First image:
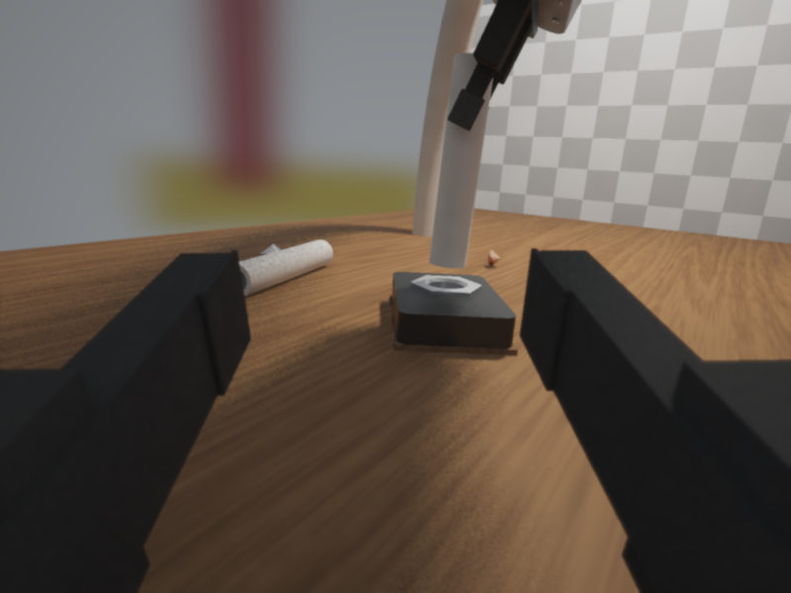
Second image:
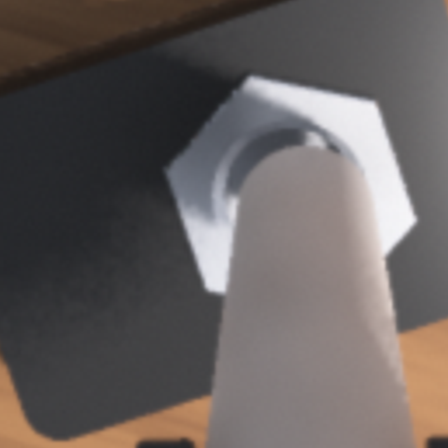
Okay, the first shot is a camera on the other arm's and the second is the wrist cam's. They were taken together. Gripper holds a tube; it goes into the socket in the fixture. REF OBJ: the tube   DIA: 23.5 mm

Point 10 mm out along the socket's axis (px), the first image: x=447, y=268
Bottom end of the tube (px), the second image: x=306, y=213
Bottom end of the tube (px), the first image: x=447, y=263
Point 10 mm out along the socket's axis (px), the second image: x=289, y=215
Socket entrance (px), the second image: x=290, y=197
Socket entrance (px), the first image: x=446, y=283
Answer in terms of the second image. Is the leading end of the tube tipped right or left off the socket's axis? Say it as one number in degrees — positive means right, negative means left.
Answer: 0
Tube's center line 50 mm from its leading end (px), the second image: x=308, y=352
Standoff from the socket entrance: 12 mm
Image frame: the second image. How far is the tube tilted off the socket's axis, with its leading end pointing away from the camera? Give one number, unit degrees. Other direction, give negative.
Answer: -2
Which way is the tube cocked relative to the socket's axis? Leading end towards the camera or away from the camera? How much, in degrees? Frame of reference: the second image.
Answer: Towards, 2°
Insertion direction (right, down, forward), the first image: [-0.06, 0.96, 0.28]
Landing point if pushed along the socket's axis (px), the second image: x=305, y=191
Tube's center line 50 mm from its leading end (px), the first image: x=457, y=184
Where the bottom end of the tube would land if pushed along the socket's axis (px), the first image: x=445, y=282
